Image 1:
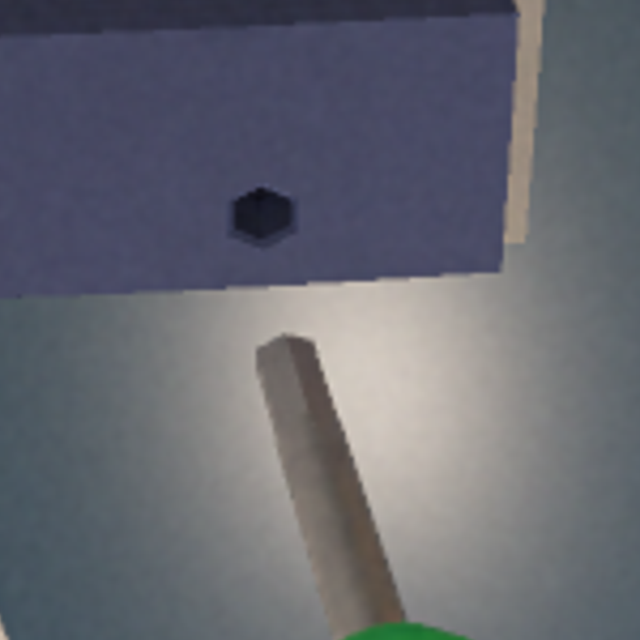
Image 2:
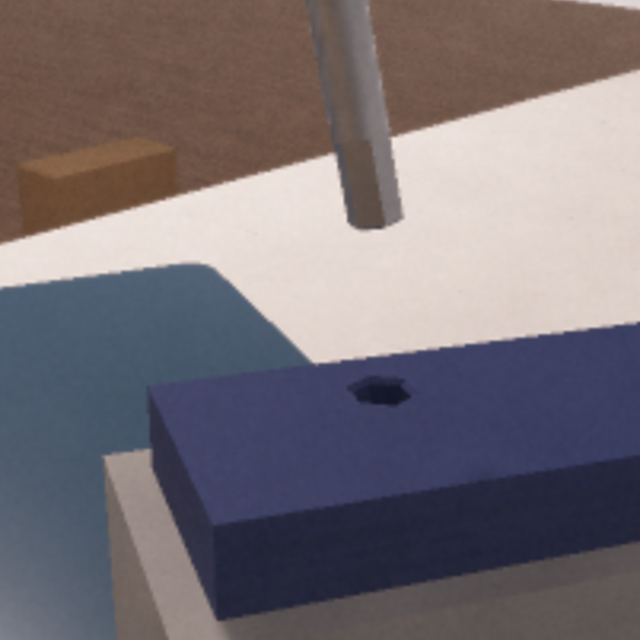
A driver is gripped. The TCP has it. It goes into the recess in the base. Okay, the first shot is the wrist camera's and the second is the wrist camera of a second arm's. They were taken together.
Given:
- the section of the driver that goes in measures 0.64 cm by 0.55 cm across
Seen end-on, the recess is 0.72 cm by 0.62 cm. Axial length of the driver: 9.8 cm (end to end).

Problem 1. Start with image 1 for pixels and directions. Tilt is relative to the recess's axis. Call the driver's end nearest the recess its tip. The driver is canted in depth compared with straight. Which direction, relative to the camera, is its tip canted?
Toward the camera
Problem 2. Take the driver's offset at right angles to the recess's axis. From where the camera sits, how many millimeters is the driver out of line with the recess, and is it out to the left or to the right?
0.8 mm, to the right
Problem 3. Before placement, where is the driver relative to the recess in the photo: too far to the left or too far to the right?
It's too far to the right.
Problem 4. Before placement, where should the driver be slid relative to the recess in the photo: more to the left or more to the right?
It should be slid more to the left.
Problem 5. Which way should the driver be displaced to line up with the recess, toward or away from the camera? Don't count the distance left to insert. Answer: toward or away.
toward
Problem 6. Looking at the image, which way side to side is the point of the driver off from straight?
Left
